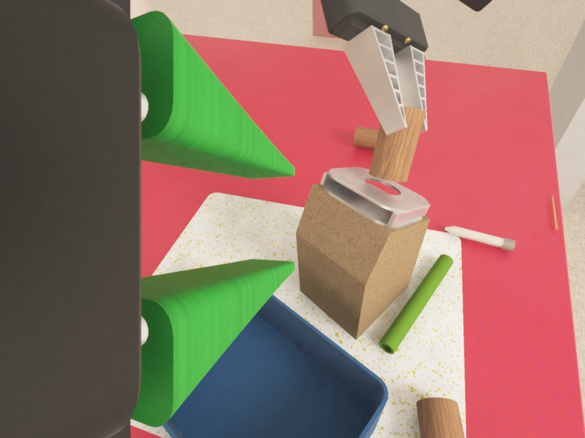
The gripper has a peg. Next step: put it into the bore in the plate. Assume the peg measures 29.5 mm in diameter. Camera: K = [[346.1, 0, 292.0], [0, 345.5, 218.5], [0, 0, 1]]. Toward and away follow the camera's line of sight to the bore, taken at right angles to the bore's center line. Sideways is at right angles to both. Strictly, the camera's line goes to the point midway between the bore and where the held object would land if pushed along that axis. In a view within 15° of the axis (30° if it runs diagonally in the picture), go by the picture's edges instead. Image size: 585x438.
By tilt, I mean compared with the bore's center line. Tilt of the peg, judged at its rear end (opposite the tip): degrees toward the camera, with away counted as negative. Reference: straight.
-4°
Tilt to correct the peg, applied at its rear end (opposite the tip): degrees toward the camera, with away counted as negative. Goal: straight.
4°
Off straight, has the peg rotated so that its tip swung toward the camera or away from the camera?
Toward the camera
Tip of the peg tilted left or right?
Right
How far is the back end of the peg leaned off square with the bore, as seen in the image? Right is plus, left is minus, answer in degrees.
-9°
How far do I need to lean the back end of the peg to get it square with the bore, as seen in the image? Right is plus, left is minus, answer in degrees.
9°
